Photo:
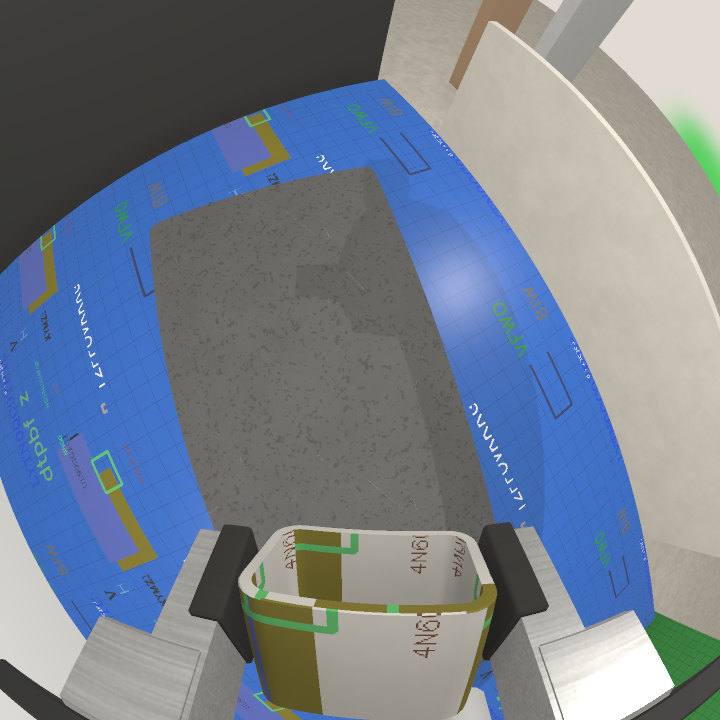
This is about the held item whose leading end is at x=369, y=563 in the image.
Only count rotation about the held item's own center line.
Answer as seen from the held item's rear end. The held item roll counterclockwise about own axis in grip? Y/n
yes
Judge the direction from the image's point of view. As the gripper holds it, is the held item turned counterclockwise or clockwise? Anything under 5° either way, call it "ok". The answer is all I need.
clockwise
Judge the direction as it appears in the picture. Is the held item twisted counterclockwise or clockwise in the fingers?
clockwise
